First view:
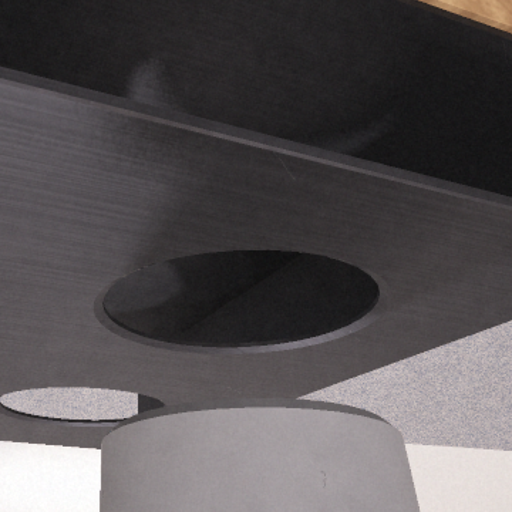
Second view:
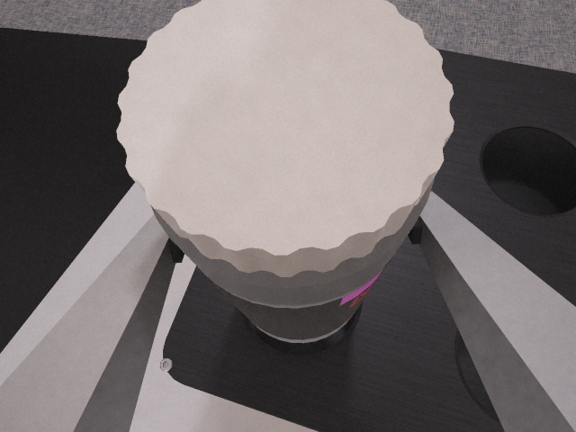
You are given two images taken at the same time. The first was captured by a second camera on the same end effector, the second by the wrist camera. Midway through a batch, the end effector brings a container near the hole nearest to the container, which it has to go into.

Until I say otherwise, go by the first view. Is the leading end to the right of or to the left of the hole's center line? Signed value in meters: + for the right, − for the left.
0.000
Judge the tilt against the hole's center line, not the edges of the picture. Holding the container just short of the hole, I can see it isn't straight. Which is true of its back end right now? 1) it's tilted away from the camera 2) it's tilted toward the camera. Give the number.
2
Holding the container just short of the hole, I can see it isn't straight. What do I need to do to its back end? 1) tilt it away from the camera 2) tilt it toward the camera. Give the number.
1
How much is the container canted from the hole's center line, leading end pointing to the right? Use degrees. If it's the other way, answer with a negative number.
-1
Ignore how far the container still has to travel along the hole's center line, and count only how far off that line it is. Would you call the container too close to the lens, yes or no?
No
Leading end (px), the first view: (246, 435)
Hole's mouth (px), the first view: (237, 311)
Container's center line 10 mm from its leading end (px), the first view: (251, 494)
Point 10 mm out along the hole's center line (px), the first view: (241, 360)
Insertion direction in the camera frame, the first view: [0.02, -0.84, 0.53]
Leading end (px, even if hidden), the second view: (299, 277)
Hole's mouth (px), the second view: (300, 294)
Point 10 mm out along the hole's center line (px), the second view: (299, 288)
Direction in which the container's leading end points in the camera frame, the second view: [0.05, 0.38, 0.93]
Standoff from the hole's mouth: 0.024 m
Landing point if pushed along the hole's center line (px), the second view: (300, 291)
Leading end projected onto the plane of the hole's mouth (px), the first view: (235, 314)
